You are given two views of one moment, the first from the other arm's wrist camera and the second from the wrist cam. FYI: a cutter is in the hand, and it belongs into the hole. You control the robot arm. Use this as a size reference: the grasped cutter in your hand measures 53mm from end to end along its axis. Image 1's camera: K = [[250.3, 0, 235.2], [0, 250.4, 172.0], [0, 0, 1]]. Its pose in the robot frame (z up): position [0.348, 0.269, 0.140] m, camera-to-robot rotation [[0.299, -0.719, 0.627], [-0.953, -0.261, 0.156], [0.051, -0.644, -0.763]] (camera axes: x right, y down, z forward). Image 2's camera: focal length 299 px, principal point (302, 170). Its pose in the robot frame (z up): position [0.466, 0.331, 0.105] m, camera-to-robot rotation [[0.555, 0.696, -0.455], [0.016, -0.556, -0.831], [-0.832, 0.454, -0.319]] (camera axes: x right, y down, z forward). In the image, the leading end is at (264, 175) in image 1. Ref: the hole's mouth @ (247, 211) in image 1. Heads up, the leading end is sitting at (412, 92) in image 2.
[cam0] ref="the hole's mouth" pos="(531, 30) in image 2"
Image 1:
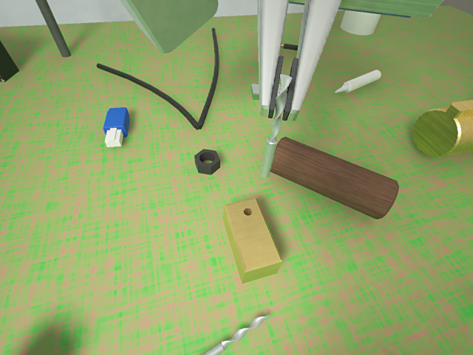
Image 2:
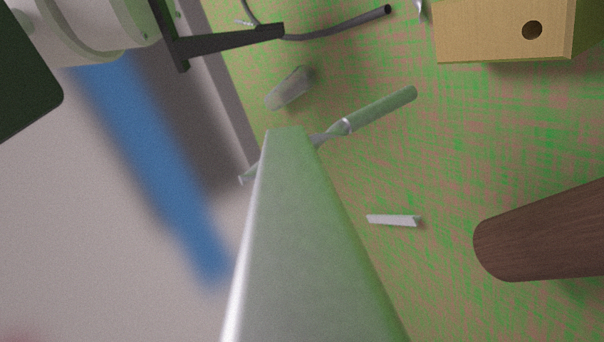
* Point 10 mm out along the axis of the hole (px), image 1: (249, 203)
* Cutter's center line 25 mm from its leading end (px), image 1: (272, 138)
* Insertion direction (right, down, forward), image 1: [-0.05, 0.64, 0.76]
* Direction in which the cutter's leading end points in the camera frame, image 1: [-0.05, 0.64, 0.76]
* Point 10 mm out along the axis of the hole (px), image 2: (511, 40)
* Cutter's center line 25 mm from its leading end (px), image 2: (341, 128)
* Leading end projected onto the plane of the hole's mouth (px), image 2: (509, 41)
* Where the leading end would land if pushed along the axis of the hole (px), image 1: (255, 219)
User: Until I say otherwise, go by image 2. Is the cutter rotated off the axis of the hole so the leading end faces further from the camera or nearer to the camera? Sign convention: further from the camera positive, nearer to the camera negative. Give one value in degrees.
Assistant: 0
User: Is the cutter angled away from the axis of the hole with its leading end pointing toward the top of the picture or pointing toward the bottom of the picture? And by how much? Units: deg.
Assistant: 0 degrees
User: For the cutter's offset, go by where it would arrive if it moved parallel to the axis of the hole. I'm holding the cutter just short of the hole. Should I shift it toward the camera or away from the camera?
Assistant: I should shift it toward the camera.
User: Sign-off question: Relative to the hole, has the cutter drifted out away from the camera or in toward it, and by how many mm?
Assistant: Out away from the camera, 6.9 mm
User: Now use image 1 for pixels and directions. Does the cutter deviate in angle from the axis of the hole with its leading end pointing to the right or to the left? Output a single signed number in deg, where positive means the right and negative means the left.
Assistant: 0
